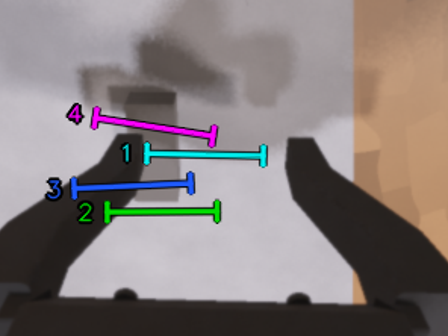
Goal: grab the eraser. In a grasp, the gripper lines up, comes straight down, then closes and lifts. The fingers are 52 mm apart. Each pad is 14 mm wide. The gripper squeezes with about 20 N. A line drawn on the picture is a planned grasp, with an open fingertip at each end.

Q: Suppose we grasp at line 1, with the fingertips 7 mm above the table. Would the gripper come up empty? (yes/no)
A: yes
